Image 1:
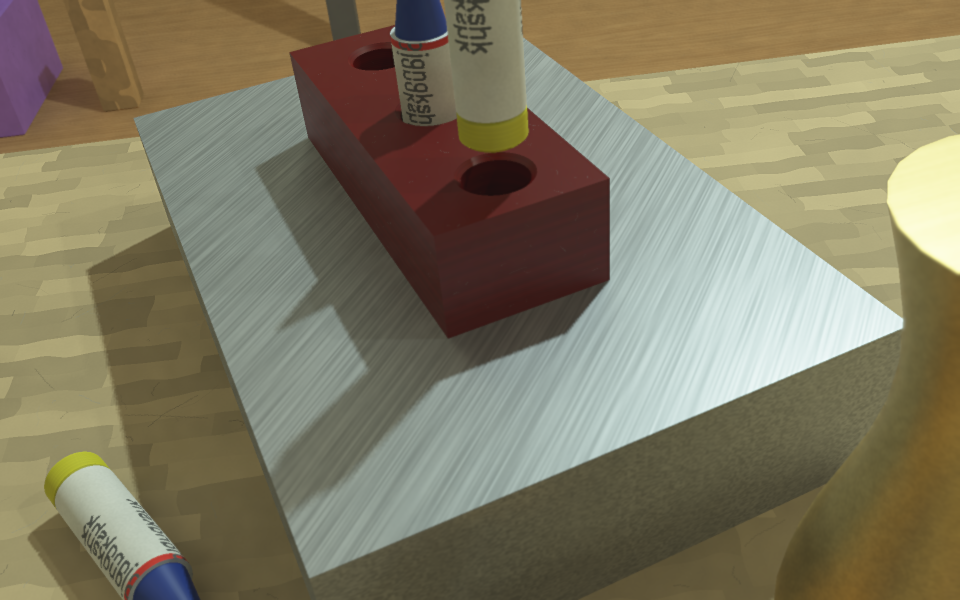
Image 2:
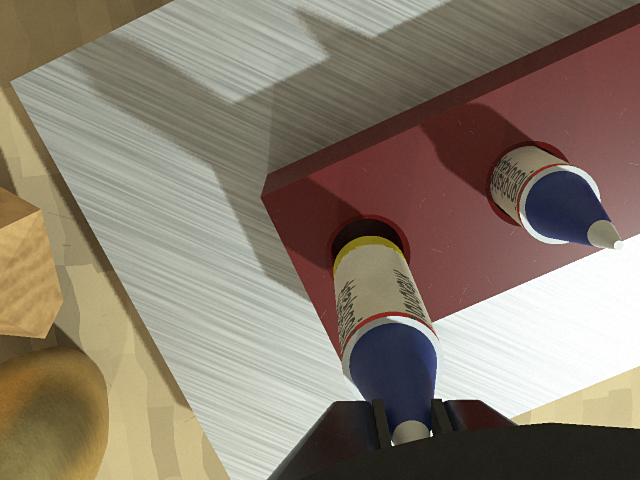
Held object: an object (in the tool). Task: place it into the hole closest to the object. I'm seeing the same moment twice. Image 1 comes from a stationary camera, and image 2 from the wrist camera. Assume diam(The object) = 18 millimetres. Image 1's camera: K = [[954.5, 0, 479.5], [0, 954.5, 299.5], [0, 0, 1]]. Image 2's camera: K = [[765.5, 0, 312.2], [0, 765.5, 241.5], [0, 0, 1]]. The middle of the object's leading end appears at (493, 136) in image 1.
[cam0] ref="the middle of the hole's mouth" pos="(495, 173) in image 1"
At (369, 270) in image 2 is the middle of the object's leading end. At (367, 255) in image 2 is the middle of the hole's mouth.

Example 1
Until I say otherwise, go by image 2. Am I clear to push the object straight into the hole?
Yes. It's lined up and straight, so slide it straight in.
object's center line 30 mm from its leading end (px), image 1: (484, 26)
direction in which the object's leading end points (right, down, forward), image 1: [0.08, 0.78, 0.62]
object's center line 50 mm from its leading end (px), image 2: (390, 351)
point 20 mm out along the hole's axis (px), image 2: (374, 279)
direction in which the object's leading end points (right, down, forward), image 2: [0.00, -0.26, 0.96]
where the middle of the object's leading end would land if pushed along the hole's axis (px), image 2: (366, 257)
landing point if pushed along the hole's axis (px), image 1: (497, 173)
